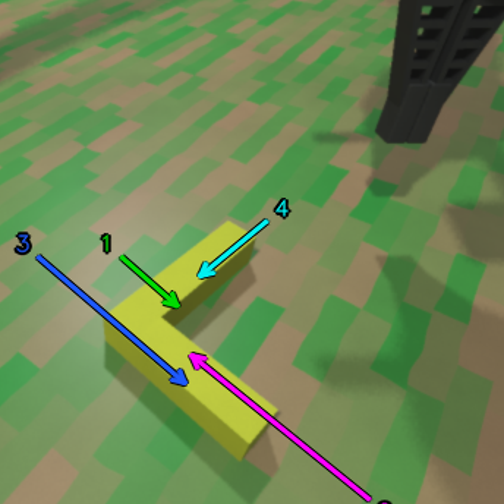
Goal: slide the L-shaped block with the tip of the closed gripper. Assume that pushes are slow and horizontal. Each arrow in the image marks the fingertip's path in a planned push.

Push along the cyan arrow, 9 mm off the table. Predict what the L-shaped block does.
It slides, and turns counterclockwise by about 10° (seen from above).
